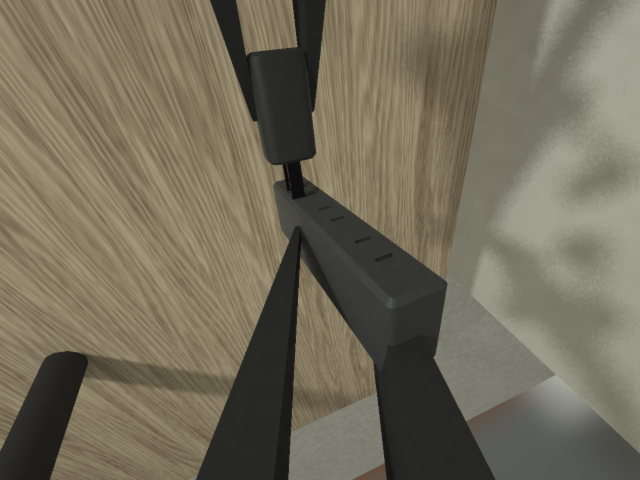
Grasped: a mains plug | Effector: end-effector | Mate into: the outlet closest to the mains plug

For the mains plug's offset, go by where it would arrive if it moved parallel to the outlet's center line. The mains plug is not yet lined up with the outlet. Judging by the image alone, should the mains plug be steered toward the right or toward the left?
Toward the right
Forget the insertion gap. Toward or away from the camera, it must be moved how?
Away from the camera
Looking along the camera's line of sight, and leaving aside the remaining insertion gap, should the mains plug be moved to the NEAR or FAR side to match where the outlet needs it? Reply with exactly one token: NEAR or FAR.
FAR
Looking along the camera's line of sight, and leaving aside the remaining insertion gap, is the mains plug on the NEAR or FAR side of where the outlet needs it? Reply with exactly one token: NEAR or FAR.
NEAR
